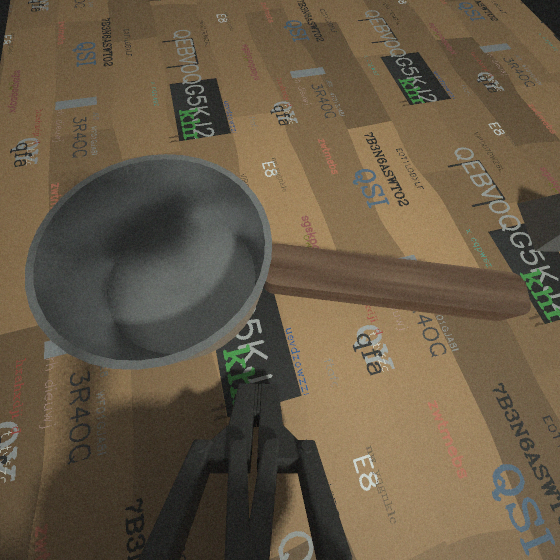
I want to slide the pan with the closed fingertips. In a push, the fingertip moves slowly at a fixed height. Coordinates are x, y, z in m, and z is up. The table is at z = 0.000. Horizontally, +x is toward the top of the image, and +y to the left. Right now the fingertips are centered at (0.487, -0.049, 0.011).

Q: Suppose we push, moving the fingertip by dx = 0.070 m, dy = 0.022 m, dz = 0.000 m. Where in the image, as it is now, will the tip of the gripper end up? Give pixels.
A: (226, 268)

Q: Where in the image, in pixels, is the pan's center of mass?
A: (193, 271)

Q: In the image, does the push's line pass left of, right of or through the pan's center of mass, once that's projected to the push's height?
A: Right of it

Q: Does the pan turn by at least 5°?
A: Yes.

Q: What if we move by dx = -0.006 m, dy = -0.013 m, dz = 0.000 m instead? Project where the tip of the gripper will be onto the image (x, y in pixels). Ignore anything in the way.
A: (283, 402)

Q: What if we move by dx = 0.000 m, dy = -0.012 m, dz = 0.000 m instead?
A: (280, 391)
